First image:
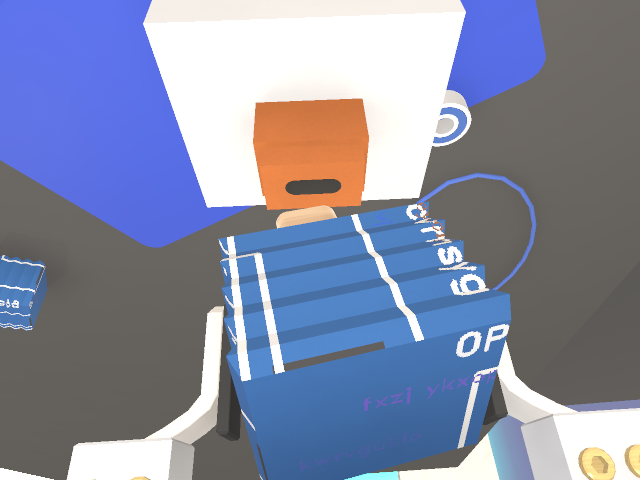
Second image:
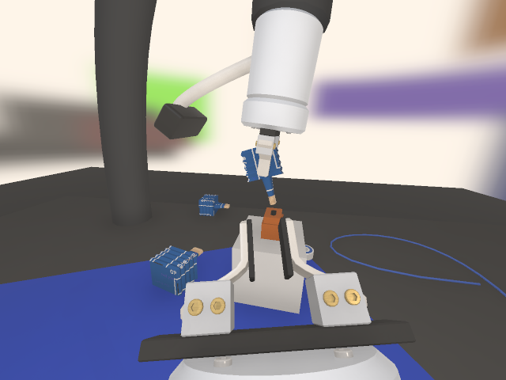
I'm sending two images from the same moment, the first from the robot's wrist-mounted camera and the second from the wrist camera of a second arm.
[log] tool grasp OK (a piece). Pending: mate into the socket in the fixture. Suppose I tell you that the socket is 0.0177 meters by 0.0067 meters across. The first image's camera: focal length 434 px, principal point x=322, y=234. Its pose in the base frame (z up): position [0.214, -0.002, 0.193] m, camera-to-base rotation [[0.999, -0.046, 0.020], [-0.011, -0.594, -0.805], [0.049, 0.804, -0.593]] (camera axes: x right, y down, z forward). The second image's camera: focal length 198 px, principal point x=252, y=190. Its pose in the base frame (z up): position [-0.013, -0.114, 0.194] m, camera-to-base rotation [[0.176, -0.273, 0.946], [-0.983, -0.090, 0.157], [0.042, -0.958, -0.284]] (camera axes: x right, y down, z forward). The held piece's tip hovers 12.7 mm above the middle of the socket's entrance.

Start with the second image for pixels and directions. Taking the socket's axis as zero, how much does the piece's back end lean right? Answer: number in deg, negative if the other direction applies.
-18
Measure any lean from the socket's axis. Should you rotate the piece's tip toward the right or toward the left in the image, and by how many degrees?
Toward the left, 18°
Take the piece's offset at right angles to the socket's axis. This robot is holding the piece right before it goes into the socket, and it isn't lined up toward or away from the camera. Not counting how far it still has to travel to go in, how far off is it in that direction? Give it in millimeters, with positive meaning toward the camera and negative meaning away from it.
+2.8 mm
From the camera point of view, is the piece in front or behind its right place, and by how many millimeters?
In front, 2.8 mm
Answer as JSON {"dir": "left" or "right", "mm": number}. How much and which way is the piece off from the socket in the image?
{"dir": "left", "mm": 1.0}
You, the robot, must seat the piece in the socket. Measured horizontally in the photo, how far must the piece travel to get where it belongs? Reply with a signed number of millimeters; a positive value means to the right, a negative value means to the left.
+1.0 mm
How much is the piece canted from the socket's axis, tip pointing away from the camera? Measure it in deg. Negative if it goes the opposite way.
-12
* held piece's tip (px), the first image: x=304, y=217
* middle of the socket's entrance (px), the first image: x=313, y=187
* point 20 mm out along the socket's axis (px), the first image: x=315, y=238
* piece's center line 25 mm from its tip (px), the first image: x=324, y=269
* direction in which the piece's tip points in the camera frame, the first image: [-0.23, -0.55, 0.80]
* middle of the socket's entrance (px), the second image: x=273, y=212
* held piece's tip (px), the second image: x=273, y=203
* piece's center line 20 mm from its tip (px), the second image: x=269, y=187
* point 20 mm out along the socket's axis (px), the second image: x=274, y=197
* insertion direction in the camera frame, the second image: [-0.04, 0.96, 0.28]
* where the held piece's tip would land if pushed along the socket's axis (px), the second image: x=272, y=213
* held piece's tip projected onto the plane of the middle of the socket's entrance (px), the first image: x=303, y=185
